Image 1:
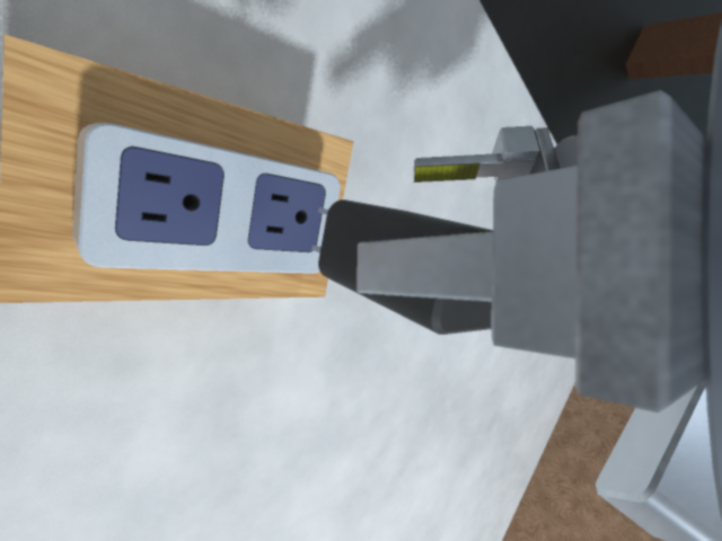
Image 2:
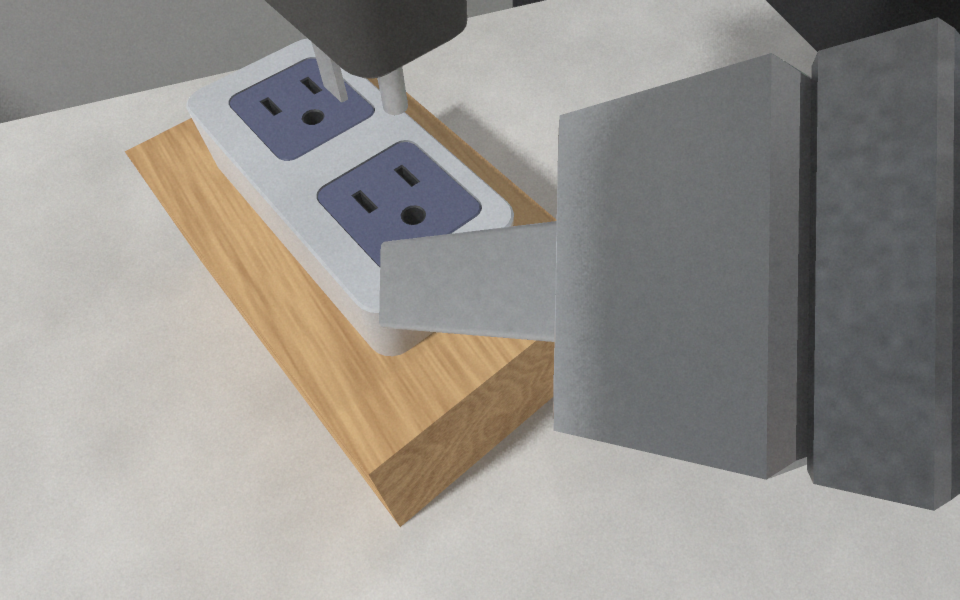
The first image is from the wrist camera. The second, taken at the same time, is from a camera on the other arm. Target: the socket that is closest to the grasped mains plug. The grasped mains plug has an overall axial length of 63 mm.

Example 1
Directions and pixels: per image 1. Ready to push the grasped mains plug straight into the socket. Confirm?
Yes. It's lined up and straight, so guide it straight in.
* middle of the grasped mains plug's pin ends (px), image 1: [334, 231]
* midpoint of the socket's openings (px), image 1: [288, 215]
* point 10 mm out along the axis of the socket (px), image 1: [301, 219]
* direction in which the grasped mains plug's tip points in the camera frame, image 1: [-0.61, -0.27, 0.74]
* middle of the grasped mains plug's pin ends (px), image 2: [378, 92]
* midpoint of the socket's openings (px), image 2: [398, 200]
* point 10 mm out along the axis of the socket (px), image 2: [393, 171]
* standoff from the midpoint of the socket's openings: 32.5 mm
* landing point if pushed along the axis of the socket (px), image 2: [398, 201]
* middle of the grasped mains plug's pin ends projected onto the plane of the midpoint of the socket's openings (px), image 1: [289, 215]
